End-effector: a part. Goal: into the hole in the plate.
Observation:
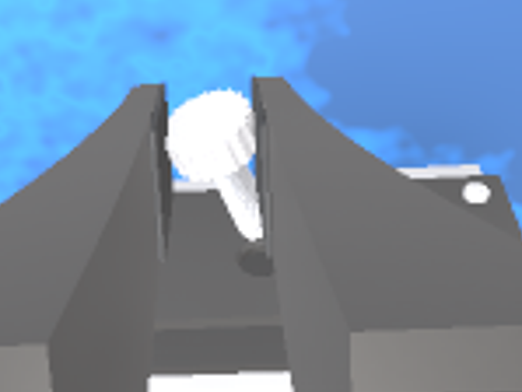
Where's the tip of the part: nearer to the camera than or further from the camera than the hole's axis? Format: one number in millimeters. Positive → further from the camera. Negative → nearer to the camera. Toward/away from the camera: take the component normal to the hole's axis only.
-5
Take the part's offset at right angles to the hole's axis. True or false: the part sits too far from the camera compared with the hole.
False
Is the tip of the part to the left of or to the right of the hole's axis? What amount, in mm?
Left, 1 mm
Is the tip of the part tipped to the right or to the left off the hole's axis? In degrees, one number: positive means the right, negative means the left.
18
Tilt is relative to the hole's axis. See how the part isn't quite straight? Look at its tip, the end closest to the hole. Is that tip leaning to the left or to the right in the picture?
Right
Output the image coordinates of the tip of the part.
[257, 226]
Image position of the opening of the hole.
[261, 257]
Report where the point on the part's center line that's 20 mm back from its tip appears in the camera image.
[213, 139]
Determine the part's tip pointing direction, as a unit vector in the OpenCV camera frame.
[0.40, 0.71, 0.58]
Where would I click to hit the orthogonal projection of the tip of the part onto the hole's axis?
[260, 207]
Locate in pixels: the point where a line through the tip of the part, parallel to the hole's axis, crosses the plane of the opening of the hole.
[258, 277]
